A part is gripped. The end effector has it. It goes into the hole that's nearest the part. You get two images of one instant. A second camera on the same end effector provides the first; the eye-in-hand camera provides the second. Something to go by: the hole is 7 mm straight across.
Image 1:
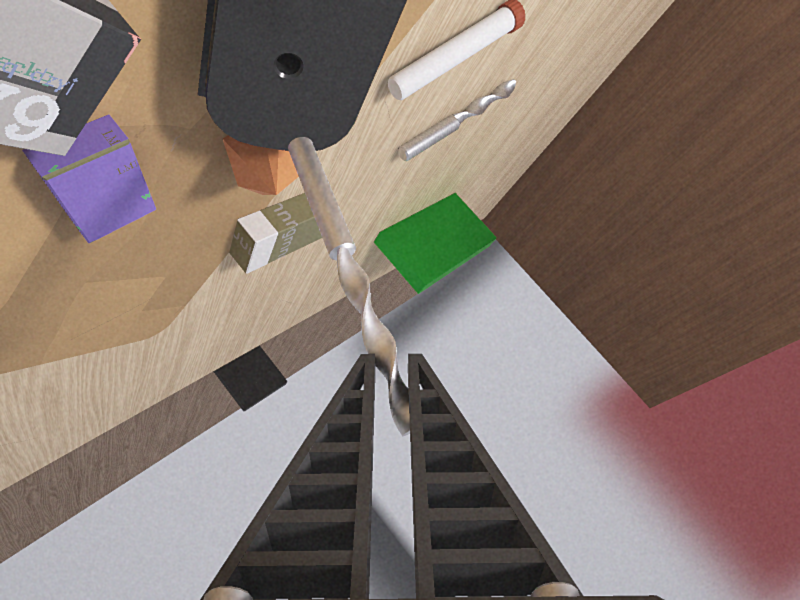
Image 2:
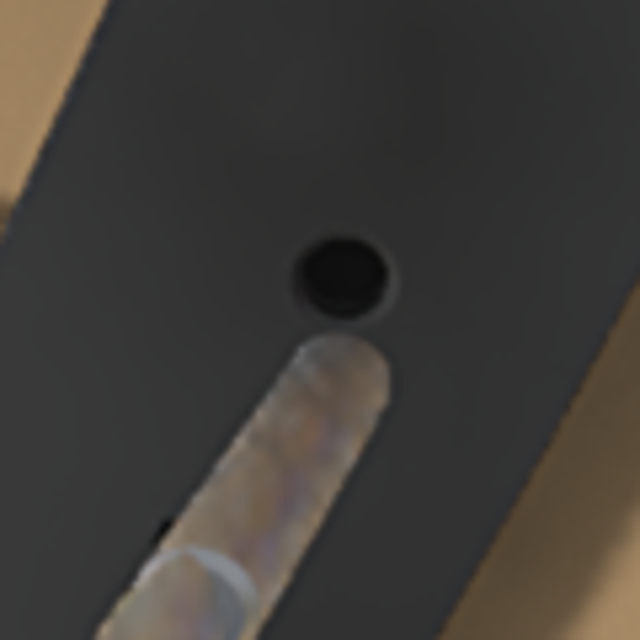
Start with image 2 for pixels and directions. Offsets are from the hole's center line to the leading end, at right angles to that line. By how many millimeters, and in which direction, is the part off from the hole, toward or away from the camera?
3.1 mm toward the camera
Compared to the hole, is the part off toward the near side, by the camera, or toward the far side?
Toward the near side, 3.1 mm.
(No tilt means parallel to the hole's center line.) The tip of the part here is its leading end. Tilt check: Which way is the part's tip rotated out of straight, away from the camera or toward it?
The tip is rotated 2° away from the camera.
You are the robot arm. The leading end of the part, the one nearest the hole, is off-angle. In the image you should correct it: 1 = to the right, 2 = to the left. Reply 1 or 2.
2
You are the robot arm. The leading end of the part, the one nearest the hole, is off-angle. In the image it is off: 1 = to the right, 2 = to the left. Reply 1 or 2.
1
